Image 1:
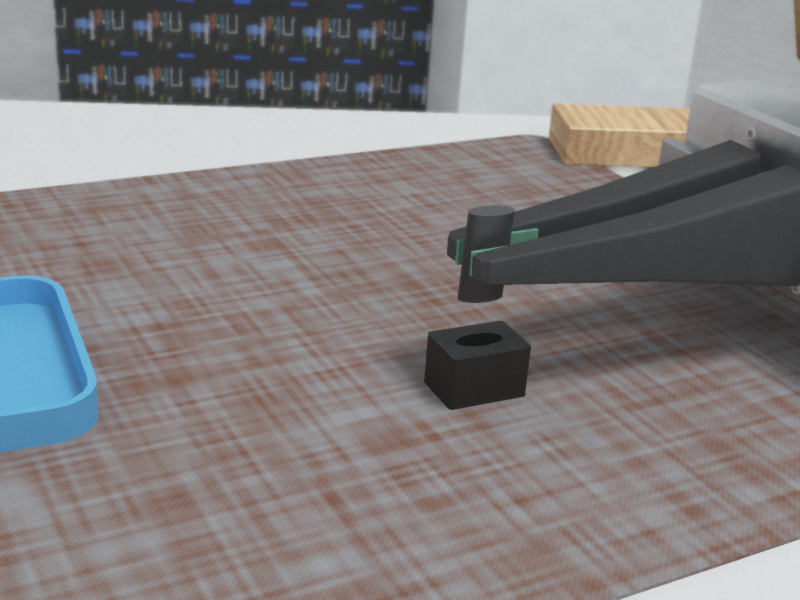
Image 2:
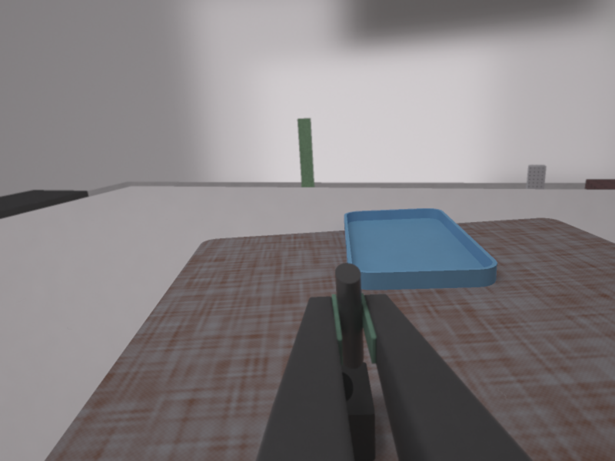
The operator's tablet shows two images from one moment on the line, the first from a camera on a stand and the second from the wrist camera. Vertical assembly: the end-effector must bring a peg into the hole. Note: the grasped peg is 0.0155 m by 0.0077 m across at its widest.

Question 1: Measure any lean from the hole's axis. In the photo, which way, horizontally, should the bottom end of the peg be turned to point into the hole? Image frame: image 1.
Right
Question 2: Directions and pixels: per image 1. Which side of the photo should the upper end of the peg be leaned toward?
The left.
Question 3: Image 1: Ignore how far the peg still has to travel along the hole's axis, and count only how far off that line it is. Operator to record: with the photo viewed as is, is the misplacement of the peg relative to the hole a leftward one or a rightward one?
Leftward
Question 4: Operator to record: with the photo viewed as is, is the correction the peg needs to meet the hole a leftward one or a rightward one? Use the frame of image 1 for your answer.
Rightward
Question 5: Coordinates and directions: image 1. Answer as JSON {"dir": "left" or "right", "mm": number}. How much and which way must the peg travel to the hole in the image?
{"dir": "right", "mm": 1.1}
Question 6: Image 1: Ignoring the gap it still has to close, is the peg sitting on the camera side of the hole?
No
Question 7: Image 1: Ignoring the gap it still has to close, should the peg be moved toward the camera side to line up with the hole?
Yes
